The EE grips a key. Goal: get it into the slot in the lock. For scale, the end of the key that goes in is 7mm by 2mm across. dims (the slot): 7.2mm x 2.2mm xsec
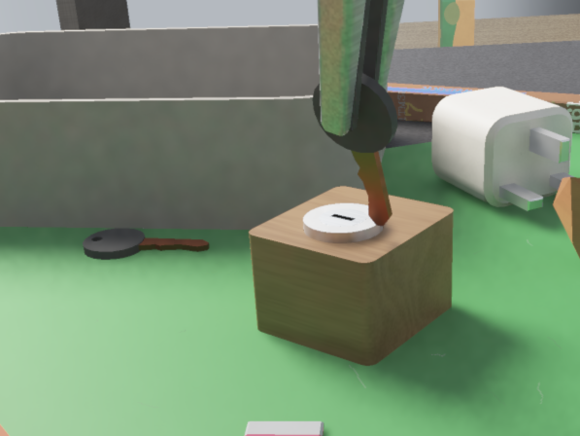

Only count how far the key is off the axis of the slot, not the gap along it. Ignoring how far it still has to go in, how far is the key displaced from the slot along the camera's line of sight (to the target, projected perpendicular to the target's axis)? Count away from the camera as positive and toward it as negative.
-8.9 mm
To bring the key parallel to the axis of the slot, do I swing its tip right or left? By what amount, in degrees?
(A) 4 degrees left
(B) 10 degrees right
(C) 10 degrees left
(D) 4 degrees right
C
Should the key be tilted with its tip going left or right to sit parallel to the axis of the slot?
Left
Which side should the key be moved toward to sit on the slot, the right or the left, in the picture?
left
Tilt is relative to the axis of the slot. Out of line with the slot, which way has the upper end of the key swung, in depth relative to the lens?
Toward the lens
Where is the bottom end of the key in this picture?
(381, 223)
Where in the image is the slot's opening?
(342, 217)
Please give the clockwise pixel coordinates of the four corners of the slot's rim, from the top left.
(329, 216), (334, 213), (356, 218), (351, 221)
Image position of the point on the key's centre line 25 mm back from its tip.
(362, 144)
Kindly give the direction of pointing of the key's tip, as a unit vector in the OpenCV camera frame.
[0.23, 0.71, 0.66]
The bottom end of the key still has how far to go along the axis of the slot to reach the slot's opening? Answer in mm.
1.4 mm
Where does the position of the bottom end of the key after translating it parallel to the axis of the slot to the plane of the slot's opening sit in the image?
(381, 228)
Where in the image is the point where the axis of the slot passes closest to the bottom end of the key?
(342, 212)
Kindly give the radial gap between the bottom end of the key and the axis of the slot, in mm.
13.5 mm
